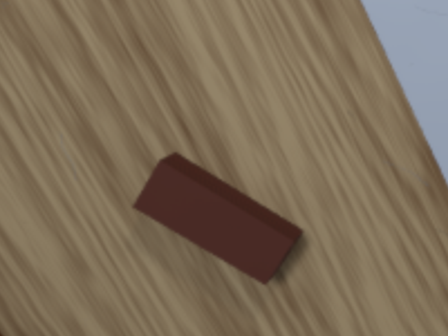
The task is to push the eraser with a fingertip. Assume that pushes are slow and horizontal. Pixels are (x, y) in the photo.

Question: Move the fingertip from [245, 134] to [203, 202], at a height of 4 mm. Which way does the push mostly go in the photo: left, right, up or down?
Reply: down

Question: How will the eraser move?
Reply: It slides, and turns counterclockwise by about 30° (seen from above).
